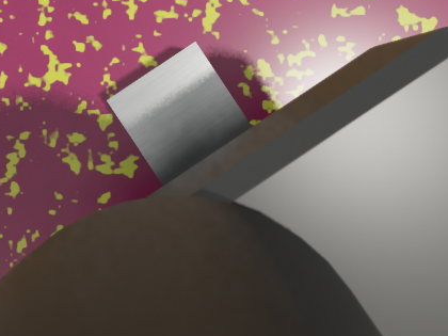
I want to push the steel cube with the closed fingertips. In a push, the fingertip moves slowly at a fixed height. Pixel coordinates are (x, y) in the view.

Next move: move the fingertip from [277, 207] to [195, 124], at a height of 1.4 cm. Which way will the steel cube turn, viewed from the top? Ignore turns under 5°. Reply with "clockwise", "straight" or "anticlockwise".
straight
